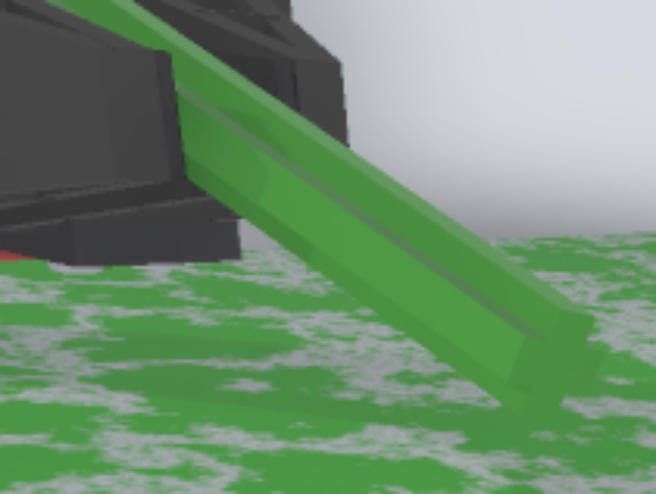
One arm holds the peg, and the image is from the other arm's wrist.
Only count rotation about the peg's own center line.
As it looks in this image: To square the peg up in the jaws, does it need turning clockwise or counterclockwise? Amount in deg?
counterclockwise, 13 degrees

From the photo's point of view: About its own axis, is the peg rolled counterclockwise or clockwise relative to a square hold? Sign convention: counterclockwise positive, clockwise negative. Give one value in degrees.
-13
